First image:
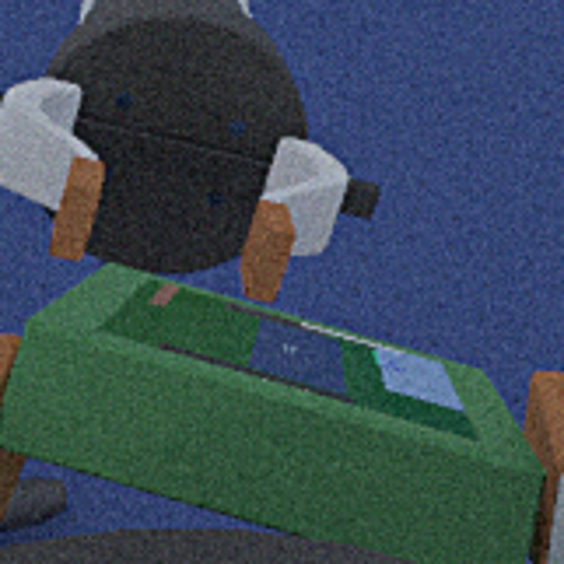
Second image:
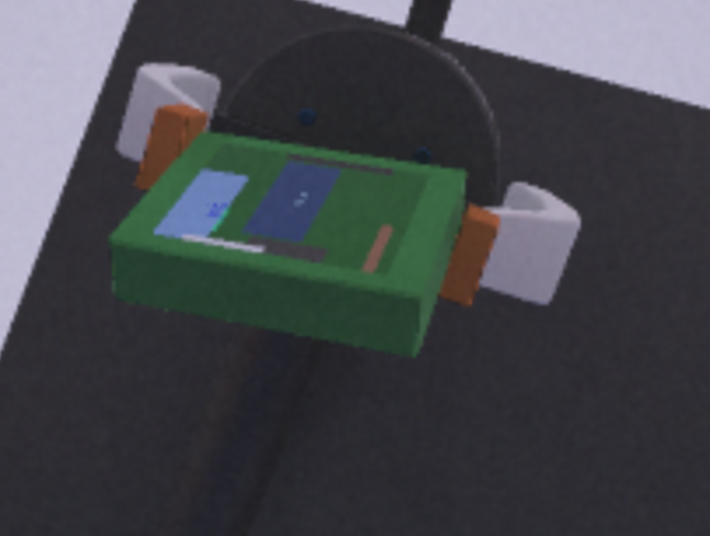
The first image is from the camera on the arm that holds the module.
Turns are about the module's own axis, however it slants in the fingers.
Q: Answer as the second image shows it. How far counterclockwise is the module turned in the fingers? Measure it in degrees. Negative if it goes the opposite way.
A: 12
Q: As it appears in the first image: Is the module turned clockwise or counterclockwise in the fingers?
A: Clockwise
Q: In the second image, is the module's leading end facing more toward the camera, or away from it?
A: Toward
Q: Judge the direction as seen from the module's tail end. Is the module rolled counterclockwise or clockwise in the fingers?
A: Clockwise
